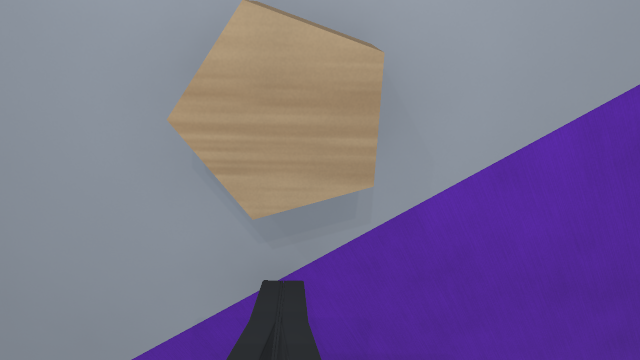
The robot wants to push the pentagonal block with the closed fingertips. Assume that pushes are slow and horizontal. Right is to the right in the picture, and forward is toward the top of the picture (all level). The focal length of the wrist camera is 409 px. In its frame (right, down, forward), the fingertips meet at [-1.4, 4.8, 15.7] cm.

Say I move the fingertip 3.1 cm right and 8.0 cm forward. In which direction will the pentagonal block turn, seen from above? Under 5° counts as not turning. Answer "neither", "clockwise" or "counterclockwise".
counterclockwise
